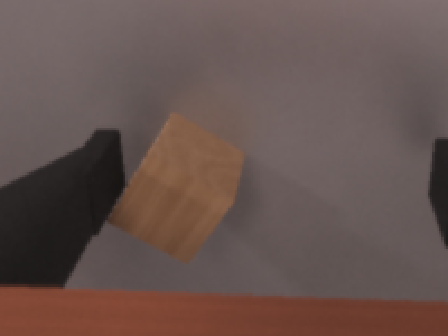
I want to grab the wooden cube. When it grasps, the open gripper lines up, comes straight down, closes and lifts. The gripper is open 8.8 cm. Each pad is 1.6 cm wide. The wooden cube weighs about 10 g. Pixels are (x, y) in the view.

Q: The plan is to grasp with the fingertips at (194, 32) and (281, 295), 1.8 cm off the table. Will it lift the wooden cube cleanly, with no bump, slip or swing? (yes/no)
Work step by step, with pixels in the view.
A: Way in: clear.
The fingers overlap it by 0.8 cm from their tips.
They meet a corner or a slope.
That's too steep for friction to hold.
Answer: no
